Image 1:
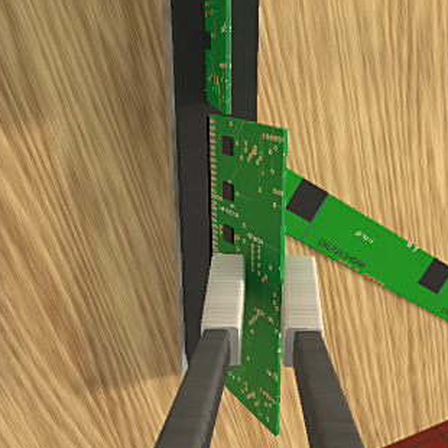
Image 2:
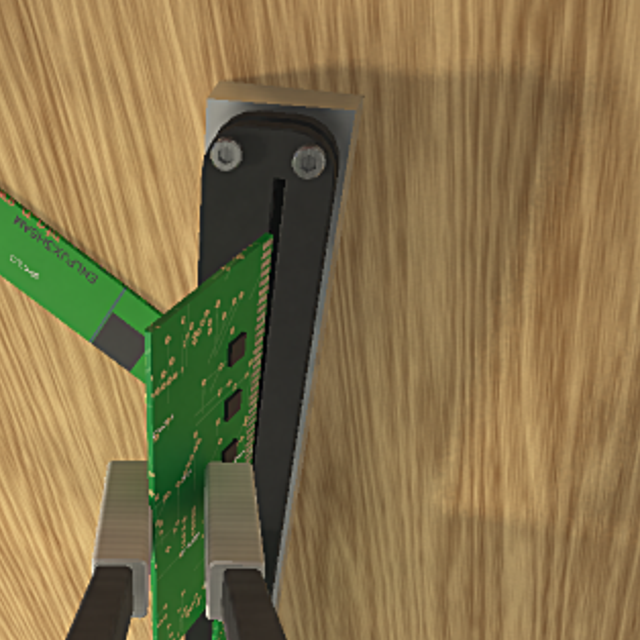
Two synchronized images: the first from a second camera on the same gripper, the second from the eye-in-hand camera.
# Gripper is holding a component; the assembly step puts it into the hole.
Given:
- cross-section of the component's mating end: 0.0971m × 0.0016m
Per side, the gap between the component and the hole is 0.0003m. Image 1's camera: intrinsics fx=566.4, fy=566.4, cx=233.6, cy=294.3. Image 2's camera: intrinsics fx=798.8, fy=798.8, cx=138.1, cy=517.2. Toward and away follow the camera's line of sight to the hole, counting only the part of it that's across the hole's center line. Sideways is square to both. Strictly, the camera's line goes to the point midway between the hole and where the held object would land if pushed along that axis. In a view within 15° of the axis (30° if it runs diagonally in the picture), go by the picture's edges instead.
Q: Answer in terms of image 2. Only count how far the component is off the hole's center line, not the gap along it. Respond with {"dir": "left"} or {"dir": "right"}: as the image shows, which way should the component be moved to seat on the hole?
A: {"dir": "left"}

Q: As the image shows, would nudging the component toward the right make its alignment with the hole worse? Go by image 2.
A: Yes

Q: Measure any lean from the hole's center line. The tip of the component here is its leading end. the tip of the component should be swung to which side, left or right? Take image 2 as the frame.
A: left

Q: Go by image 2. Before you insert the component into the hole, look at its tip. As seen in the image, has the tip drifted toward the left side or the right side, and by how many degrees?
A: The right side, 18 degrees

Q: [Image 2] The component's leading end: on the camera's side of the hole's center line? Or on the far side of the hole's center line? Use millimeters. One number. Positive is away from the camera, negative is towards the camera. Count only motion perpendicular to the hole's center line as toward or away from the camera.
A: 3

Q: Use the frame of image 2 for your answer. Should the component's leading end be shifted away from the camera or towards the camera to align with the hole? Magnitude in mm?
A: towards, 3 mm

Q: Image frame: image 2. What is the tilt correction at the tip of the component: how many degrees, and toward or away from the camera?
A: 4° away from the camera

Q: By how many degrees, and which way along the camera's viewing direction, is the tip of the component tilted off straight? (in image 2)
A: 4° toward the camera
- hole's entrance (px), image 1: (212, 251)
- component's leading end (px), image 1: (214, 258)
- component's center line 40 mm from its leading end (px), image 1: (277, 298)
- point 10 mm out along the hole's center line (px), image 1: (216, 260)
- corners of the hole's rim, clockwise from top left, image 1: (206, 122), (213, 122), (216, 357), (211, 358)
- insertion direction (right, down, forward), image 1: [-0.19, -0.41, 0.89]
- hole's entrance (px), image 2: (259, 376)
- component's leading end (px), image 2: (252, 427)
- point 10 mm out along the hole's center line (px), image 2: (251, 399)
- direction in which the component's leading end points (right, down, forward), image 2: [0.58, -0.59, 0.56]
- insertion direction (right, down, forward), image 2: [0.29, -0.68, 0.68]
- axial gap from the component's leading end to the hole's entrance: 16 mm
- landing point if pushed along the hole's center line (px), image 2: (264, 388)
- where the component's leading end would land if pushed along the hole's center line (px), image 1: (207, 243)
